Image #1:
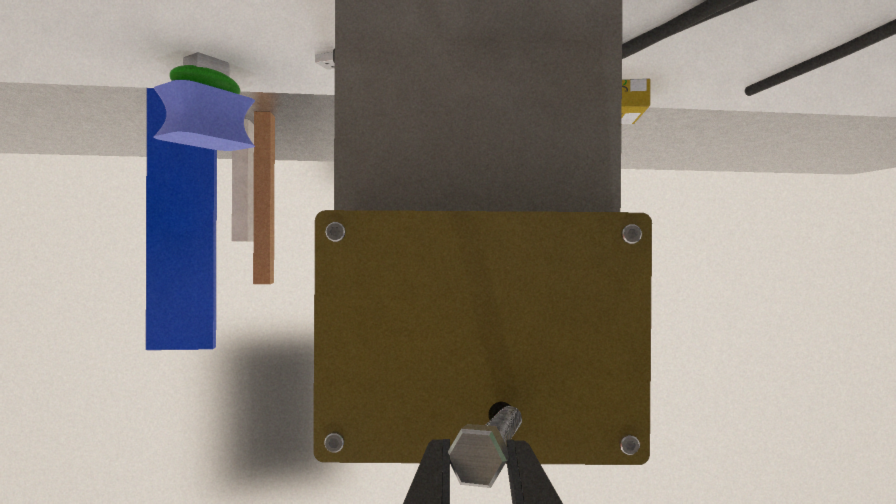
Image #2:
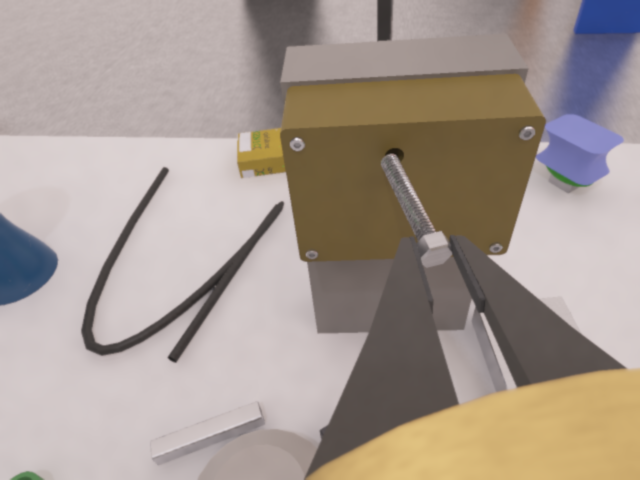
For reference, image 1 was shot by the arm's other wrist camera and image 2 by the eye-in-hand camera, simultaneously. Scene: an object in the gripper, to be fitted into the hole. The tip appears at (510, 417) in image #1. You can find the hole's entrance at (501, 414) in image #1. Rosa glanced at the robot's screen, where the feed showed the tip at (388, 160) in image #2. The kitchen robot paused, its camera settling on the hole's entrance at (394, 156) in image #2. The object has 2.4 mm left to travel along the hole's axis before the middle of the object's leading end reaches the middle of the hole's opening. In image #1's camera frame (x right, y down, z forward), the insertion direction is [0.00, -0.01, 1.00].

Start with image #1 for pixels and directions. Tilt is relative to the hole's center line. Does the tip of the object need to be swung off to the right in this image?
No.

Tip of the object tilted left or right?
Right

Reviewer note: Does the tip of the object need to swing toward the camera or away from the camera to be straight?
The tip needs to swing 13° toward the camera.

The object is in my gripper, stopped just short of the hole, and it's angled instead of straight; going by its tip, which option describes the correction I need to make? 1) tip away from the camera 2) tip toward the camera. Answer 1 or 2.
2

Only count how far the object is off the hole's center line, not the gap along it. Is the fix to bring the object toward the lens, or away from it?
Toward the lens, 0.7 mm.

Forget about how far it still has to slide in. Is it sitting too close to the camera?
No
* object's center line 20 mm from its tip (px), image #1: (496, 433)
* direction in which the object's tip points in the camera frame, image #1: [0.26, 0.14, 0.95]
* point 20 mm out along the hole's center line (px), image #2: (399, 193)
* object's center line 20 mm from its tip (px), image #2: (410, 203)
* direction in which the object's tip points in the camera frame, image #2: [-0.26, -0.77, 0.58]
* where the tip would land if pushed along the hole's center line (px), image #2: (388, 156)
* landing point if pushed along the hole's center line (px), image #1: (509, 414)

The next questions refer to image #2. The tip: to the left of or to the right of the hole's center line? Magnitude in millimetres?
2.0 mm left

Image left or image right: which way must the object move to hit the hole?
Image right
